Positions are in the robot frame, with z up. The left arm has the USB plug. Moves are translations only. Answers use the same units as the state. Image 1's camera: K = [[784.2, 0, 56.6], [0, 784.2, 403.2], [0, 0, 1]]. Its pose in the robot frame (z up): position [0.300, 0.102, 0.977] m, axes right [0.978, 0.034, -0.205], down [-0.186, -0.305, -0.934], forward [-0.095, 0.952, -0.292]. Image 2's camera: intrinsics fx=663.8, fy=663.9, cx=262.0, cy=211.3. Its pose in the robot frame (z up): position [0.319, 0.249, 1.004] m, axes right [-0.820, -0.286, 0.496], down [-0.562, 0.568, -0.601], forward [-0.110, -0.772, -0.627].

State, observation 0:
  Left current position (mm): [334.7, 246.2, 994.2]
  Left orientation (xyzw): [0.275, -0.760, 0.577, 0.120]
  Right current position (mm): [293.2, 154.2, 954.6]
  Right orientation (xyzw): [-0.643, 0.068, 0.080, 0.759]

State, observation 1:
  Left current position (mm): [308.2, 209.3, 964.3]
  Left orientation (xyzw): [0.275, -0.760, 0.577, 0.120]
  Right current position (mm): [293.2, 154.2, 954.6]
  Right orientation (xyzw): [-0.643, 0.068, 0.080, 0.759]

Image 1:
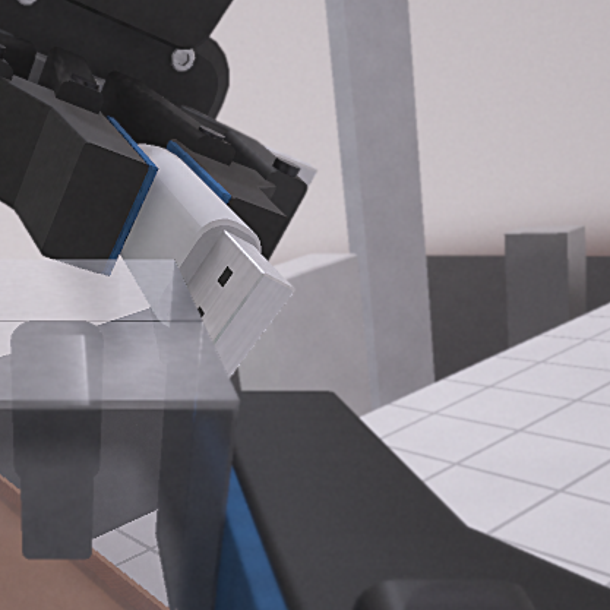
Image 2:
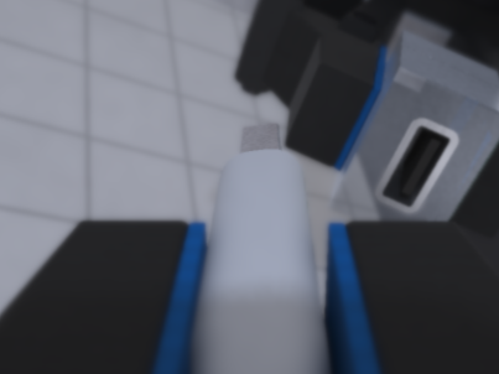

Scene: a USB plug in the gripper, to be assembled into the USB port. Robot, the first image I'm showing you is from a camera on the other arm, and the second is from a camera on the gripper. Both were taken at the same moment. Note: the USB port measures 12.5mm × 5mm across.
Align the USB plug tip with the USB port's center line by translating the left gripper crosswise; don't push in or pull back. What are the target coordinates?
[289.2, 208.5, 969.1]
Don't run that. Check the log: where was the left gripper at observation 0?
[334.7, 246.2, 994.2]
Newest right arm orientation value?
[-0.643, 0.068, 0.080, 0.759]
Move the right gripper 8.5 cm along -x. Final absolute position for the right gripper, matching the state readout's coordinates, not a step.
[208.2, 154.2, 954.6]
